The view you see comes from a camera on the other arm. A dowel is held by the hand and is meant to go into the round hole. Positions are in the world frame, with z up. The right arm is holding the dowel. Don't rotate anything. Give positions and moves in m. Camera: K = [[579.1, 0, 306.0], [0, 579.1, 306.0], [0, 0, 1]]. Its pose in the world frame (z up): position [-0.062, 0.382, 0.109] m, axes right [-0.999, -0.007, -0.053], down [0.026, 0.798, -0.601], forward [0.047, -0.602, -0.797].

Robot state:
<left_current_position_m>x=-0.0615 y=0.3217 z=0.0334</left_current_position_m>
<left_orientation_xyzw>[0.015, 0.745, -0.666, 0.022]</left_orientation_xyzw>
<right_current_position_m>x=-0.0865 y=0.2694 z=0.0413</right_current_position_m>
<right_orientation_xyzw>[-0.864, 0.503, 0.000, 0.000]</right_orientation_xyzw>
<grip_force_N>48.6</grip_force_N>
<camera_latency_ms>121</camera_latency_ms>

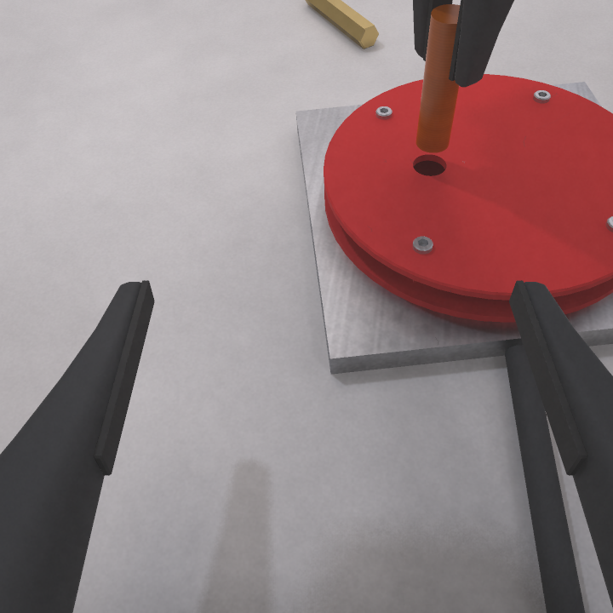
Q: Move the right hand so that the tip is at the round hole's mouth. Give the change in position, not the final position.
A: x=-0.0001 y=-0.0001 z=-0.0067
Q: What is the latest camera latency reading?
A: 121 ms
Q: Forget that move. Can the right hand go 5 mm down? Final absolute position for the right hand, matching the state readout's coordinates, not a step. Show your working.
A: Now at x=-0.0865 y=0.2694 z=0.0413
Move by x=0.0000 y=0.0000 z=-0.0050
x: -0.0865 + 0.0000 = -0.0865
y: 0.2694 + 0.0000 = 0.2694
z: 0.0413 - 0.0050 = 0.0363
Answer: x=-0.0865 y=0.2694 z=0.0363
